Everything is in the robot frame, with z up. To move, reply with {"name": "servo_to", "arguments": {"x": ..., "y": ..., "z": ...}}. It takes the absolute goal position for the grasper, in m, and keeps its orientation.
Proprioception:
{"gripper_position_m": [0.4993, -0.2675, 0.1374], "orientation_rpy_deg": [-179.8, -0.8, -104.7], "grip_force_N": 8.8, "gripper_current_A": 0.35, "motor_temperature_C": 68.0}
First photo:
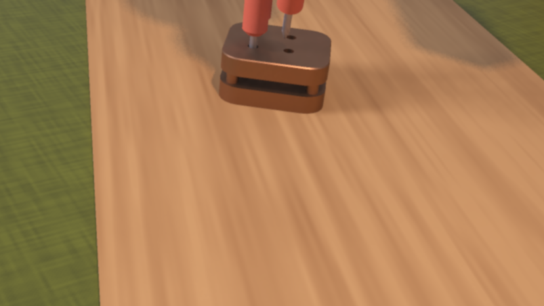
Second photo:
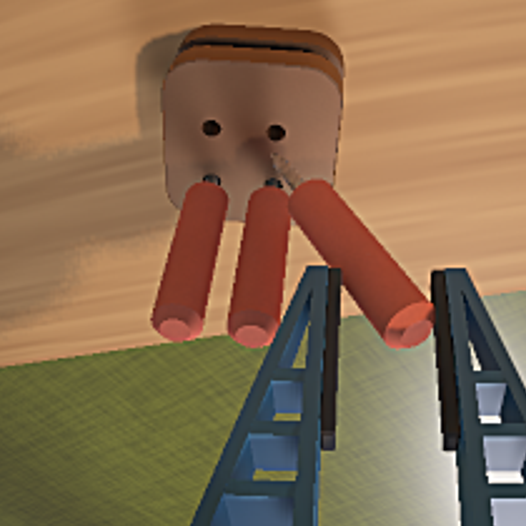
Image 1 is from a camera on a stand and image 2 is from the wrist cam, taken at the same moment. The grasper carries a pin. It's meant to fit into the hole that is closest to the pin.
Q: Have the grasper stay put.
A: {"name": "servo_to", "arguments": {"x": 0.4993, "y": -0.2675, "z": 0.1374}}
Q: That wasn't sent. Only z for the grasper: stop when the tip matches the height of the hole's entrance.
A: {"name": "servo_to", "arguments": {"x": 0.4993, "y": -0.2675, "z": 0.1326}}
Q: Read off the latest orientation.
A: [-179.8, -0.8, -104.7]
